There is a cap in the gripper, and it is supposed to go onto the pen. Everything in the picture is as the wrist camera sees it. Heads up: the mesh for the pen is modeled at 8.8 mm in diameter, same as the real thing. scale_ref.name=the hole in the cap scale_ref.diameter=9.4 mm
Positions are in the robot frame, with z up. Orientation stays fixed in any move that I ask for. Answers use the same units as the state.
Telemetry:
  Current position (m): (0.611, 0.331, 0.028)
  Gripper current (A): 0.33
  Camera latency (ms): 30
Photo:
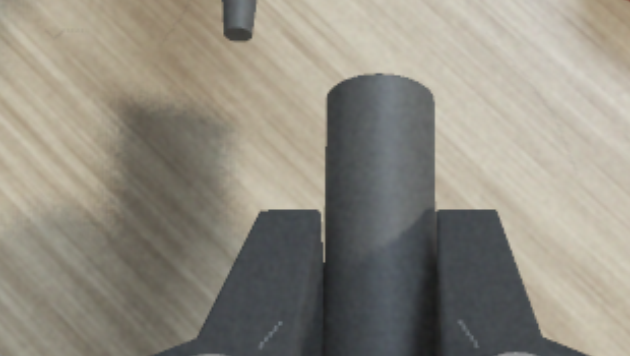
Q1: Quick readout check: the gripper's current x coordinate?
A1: 0.611 m

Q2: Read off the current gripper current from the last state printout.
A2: 0.33 A
